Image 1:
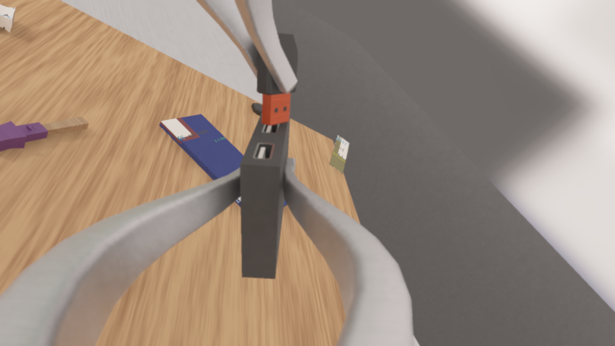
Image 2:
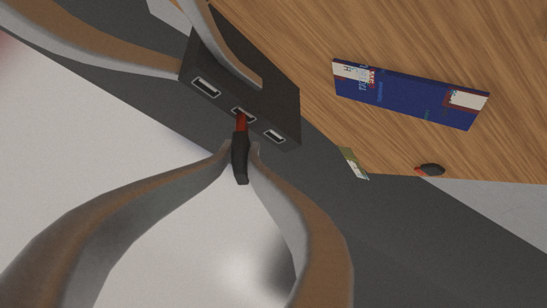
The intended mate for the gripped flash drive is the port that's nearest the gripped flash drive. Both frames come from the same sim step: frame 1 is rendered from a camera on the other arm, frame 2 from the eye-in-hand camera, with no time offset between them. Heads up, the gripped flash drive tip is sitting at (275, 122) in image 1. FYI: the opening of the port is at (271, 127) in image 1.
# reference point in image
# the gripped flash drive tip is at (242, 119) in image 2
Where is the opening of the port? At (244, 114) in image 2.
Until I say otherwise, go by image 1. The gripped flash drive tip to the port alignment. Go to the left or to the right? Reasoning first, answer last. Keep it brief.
Tip at (275, 122), port at (271, 127)
Gap along the axis ≈ 1.9 mm
Pushed straight in, it lands at (275, 127)
Its miss has a component of 4.4 px to the right
Scale that way ≈ 2.49 px/mm
Offset = 4.4 / 2.49 = 1.8 mm
Answer: Left
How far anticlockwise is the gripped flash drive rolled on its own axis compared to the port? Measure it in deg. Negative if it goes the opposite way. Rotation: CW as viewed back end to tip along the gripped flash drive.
-36
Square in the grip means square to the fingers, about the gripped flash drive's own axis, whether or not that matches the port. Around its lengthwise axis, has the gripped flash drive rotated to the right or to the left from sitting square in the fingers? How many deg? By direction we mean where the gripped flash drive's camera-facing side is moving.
Right, 8 degrees
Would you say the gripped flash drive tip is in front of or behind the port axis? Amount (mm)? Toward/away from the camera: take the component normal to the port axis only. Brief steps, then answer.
Image 1: tip at (275, 122), port at (271, 127)
Image 2: tip at (242, 119), port at (244, 114)
Let g be the gap along the axis, d the offset away from image 1's camera, and s the offset to the right in image 1
s ≈ 1.8 mm
In image 1 it looks 1.9 mm out along the axis: 0.94 g + 0.33 d = 1.9
In image 2 it looks -0.6 mm across the axis (right is positive): 0.8 d - 0.6 s = -0.6
Solving: g = 1.8 mm, d = 0.6 mm
Answer: Behind, 0.6 mm
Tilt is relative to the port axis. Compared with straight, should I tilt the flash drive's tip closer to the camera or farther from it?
Farther from the camera.
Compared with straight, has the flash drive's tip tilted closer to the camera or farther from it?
Closer to the camera.
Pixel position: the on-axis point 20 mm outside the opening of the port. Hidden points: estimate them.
(272, 76)
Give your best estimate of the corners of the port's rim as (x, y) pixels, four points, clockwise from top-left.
(266, 122), (278, 122), (275, 133), (263, 132)
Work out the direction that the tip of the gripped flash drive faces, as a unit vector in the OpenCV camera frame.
[-0.08, 0.92, 0.37]
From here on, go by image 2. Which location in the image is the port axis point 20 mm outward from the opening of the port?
(241, 147)
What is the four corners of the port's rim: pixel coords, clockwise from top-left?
(231, 110), (238, 106), (255, 118), (249, 122)
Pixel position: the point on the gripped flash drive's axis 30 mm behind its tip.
(241, 173)
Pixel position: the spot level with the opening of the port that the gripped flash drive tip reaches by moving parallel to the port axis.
(242, 116)
